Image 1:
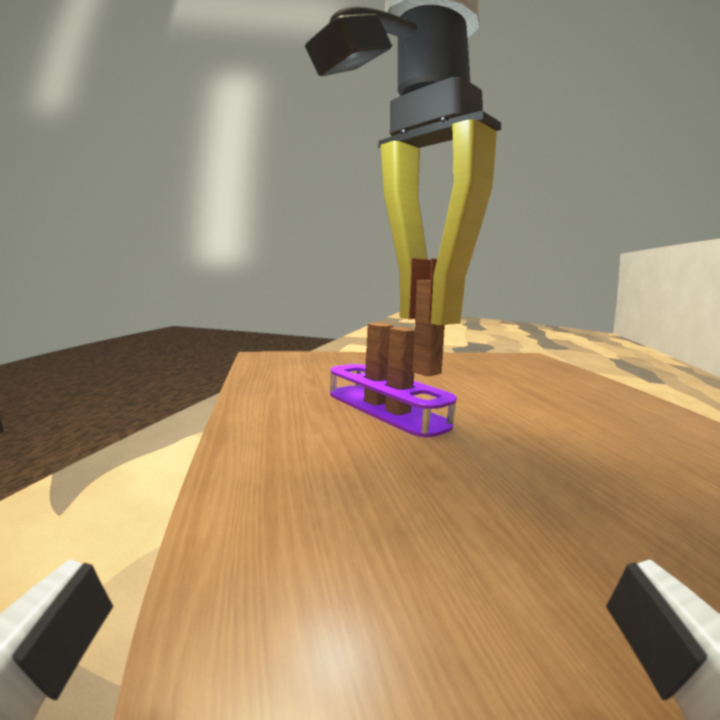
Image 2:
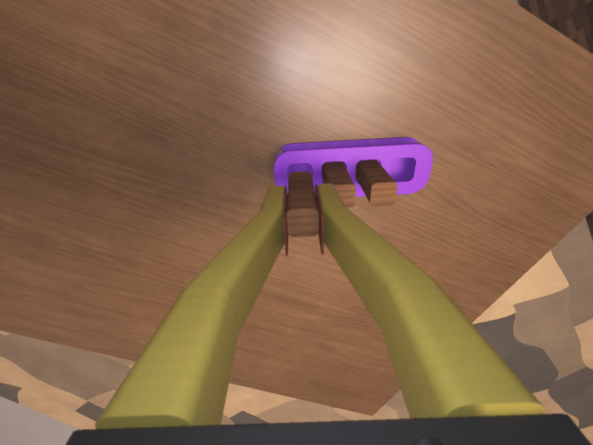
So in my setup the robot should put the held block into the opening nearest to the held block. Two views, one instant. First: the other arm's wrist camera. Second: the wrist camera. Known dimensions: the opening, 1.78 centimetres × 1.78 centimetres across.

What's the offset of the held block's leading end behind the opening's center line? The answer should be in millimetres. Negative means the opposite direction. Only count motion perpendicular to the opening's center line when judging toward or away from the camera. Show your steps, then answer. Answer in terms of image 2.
Image 2: tip at (300, 182), opening at (300, 175)
Image 1: tip at (427, 372), opening at (425, 394)
Let g be the gap along the axis, d the offset away from image 2's camera, and s the offset to the right in image 2
s ≈ 0.0 mm
In image 2 it looks 4.7 mm out along the axis: 0.34 g + 0.94 d = 4.7
In image 1 it looks 14.4 mm out along the axis: 0.96 g + 0.23 d + 0.19 s = 14.4
Solving: g = 15.1 mm, d = -0.5 mm
So: -0.5
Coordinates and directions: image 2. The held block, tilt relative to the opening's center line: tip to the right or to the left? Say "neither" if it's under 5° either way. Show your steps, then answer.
Tip at (300, 182)
50 mm back along its center line: (302, 215)
If it were straight, that would be at (302, 218)
The difference has a component of 0.1 px to the left
At about 1.95 px/mm, that's 0.1 / 1.95 = 0.1 mm
Its back end leans asin(0.1 / 50) = 0° that way
So: neither
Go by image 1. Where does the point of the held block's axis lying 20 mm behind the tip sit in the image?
(429, 342)
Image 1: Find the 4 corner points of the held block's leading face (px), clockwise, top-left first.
(410, 371), (426, 368), (443, 373), (427, 377)
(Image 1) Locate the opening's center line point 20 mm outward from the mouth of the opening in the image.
(428, 365)
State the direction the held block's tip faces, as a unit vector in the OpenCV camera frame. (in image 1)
[-0.02, 0.97, 0.25]
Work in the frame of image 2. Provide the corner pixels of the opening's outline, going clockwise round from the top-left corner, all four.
(286, 164), (312, 162), (312, 186), (288, 187)
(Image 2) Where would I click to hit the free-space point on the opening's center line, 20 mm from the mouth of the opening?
(300, 186)
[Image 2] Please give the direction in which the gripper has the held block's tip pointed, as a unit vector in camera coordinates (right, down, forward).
[0.00, -0.48, 0.88]
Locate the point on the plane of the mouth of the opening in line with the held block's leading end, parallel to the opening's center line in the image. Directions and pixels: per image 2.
(300, 174)
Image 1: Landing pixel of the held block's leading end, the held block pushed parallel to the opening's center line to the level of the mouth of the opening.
(425, 394)
